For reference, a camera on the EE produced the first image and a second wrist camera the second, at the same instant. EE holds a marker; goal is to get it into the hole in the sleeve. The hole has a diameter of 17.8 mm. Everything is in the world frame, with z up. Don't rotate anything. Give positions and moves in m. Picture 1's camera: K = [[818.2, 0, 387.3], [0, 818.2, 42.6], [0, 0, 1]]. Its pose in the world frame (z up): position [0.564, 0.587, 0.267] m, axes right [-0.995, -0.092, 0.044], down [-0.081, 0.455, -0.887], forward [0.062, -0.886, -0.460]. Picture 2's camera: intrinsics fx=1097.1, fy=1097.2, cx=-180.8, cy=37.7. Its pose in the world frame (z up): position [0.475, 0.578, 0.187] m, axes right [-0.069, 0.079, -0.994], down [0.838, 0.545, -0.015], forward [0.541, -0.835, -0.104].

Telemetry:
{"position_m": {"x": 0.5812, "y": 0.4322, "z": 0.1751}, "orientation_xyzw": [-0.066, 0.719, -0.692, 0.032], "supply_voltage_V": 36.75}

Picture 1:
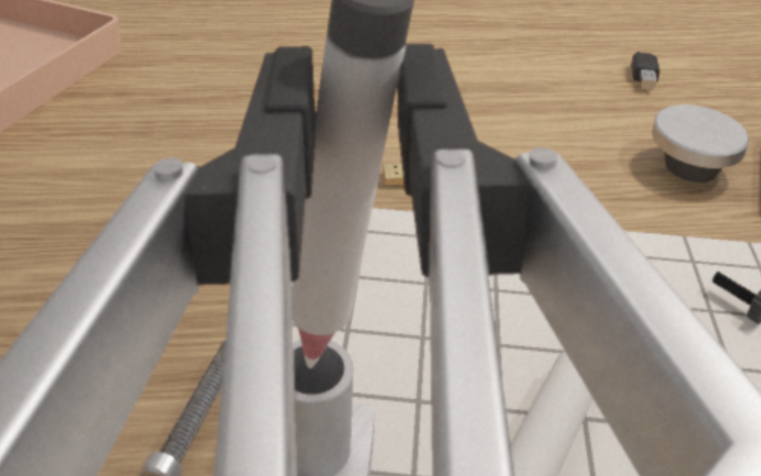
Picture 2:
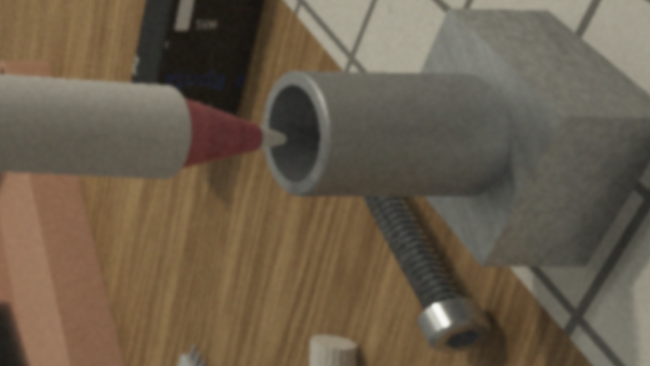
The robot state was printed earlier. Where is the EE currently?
{"x": 0.5812, "y": 0.4322, "z": 0.1751}

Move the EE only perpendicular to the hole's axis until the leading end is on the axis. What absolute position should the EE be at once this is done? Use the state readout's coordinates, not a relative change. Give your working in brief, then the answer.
Now at {"x": 0.5812, "y": 0.4322, "z": 0.1751}
Move by {"x": -0.0007, "y": -0.0008, "z": 0.0000}
x: 0.5812 - 0.0007 = 0.5805
y: 0.4322 - 0.0008 = 0.4314
z: 0.1751 + 0.0000 = 0.1751
Answer: {"x": 0.5805, "y": 0.4314, "z": 0.1751}

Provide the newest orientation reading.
[-0.066, 0.719, -0.692, 0.032]

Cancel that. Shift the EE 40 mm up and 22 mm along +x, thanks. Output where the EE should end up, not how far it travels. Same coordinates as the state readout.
{"x": 0.6032, "y": 0.4322, "z": 0.2151}
